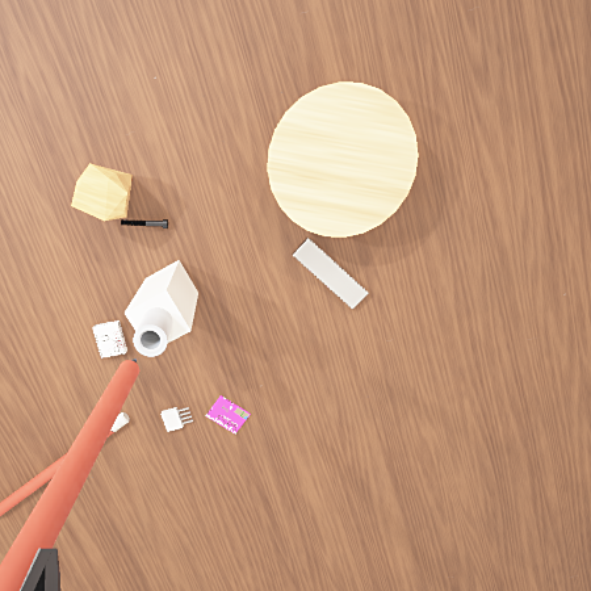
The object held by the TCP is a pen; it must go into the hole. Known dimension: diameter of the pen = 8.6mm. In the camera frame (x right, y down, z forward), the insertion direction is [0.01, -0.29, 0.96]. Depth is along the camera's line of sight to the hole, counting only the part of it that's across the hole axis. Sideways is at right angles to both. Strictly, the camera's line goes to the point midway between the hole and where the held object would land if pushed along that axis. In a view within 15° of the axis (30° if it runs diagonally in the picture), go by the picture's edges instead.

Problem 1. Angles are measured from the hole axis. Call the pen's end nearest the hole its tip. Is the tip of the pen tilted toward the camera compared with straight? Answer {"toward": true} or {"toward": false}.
{"toward": true}
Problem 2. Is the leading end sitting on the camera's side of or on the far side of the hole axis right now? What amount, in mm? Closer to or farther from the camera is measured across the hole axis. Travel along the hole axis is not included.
Camera's side, 0.5 mm
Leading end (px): (135, 359)
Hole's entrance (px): (150, 340)
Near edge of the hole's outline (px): (153, 332)
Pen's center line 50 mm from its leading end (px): (104, 415)
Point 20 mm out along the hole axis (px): (144, 356)
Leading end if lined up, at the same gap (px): (141, 362)
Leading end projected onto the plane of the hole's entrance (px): (144, 337)
